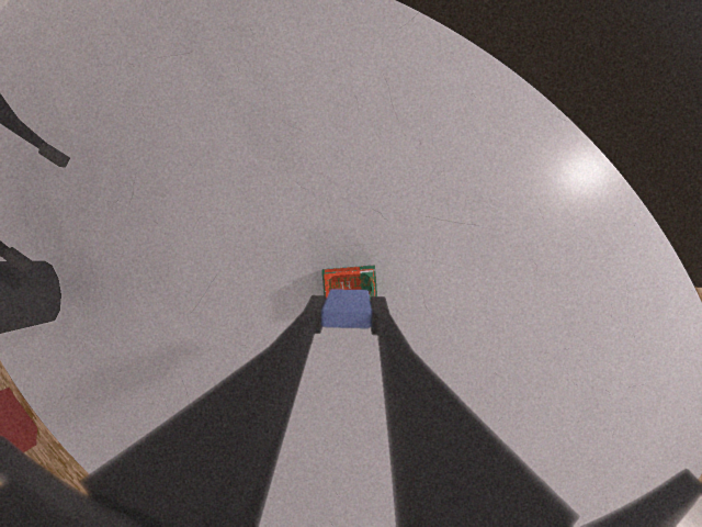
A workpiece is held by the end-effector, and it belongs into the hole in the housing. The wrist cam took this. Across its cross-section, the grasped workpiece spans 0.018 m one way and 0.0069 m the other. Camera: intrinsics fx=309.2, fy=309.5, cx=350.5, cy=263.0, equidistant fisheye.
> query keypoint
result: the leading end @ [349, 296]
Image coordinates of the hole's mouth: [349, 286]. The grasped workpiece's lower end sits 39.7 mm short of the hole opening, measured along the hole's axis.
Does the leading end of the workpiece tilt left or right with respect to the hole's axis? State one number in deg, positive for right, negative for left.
1.4

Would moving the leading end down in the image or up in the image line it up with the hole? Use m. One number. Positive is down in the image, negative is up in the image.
-0.0010

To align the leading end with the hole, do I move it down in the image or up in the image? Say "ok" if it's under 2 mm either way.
ok

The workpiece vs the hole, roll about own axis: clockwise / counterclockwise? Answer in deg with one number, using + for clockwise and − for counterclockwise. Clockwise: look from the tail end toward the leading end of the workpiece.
5.9

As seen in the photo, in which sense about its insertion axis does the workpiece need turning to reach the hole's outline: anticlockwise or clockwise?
anticlockwise

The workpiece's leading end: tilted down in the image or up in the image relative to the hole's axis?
Up

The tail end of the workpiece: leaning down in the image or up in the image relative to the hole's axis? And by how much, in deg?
Down, 6.5 deg
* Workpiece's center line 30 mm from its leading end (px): [346, 315]
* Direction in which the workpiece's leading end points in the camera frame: [0.02, -0.13, 0.99]
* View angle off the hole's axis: 5.2 deg
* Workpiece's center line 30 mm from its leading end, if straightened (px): [348, 306]
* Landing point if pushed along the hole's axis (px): [349, 288]
